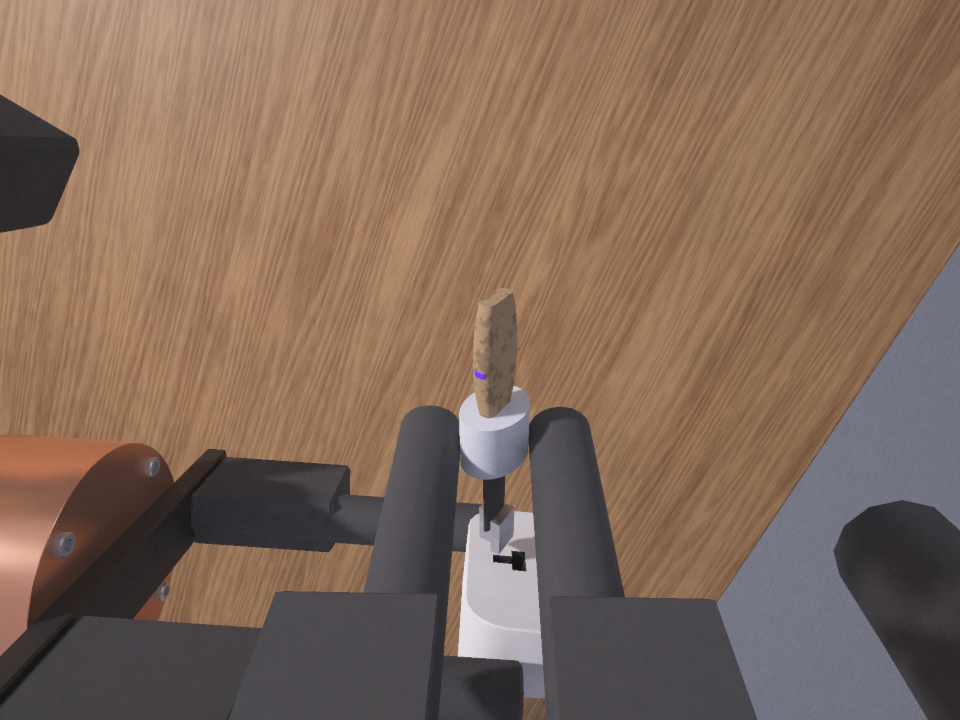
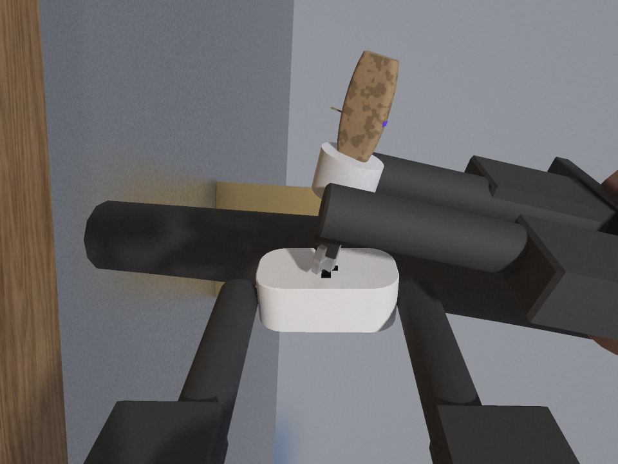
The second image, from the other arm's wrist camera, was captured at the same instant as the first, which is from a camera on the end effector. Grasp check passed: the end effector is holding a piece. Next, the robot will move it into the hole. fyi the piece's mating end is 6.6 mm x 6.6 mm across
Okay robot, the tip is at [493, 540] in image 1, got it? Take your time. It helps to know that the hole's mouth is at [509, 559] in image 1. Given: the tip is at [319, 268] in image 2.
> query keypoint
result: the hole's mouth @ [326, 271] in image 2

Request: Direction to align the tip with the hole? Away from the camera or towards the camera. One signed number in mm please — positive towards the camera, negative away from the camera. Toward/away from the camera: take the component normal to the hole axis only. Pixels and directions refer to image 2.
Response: -3.8
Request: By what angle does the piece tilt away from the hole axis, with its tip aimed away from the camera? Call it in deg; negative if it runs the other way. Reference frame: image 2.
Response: 6
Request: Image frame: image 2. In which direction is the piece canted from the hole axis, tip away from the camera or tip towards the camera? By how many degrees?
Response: away, 6 deg
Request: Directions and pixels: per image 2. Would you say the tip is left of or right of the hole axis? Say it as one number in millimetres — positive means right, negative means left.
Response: -2.1
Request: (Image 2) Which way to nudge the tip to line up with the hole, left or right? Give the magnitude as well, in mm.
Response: right, 2.1 mm
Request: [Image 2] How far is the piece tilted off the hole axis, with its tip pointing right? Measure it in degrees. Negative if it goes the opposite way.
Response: -14
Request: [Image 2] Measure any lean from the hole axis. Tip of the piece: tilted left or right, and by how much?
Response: Left by 14°
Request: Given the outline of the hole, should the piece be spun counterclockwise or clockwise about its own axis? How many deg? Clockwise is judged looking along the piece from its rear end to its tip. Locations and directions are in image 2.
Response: counterclockwise, 31 deg
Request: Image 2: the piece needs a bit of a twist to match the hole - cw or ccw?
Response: ccw
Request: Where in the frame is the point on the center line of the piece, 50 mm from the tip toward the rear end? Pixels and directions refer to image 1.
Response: [495, 350]
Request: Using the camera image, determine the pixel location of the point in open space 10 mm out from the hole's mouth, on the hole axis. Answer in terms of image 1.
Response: [514, 521]
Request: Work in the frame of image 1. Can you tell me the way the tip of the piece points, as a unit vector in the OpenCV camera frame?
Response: [0.00, 0.86, 0.51]
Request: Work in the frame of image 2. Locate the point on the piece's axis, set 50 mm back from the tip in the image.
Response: [366, 105]
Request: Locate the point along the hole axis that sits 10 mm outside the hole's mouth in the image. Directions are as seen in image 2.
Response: [325, 243]
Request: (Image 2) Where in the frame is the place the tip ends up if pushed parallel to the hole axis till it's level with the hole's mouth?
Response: [319, 278]
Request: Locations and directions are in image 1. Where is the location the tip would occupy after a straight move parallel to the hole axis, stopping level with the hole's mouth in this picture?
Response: [492, 553]
